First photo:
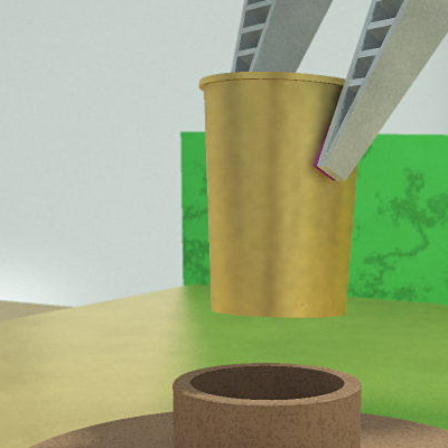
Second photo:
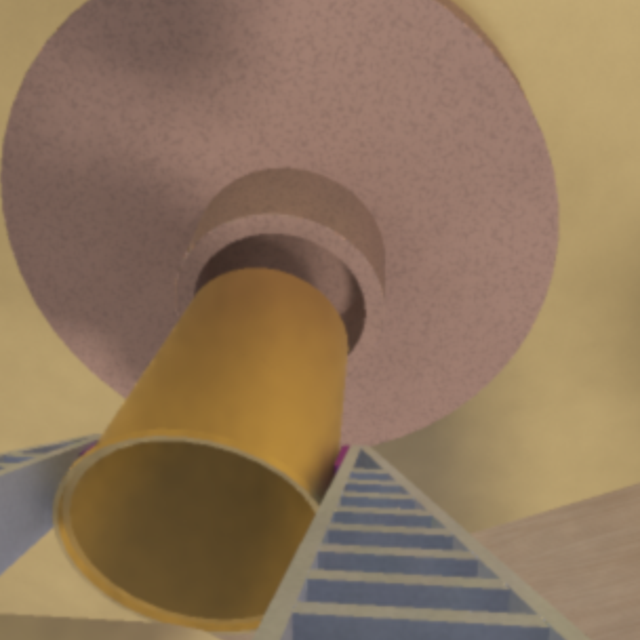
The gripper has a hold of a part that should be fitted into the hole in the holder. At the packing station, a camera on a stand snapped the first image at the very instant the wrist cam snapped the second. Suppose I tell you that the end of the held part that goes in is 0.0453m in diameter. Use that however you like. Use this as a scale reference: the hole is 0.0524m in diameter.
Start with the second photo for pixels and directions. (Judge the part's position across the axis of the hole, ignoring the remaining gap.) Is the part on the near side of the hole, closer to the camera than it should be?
Yes
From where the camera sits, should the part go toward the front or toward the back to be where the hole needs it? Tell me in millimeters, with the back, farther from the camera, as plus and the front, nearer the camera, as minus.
+5 mm
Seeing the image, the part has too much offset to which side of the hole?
The left
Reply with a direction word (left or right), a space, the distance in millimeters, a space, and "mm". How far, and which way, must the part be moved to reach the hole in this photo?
right 2 mm
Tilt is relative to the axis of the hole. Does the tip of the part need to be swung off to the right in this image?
No.
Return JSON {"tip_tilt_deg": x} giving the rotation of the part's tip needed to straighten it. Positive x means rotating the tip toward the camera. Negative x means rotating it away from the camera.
{"tip_tilt_deg": 2}
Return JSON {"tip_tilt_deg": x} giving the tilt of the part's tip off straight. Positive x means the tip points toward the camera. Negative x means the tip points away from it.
{"tip_tilt_deg": -2}
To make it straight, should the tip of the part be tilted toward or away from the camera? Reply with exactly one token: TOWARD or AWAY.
TOWARD
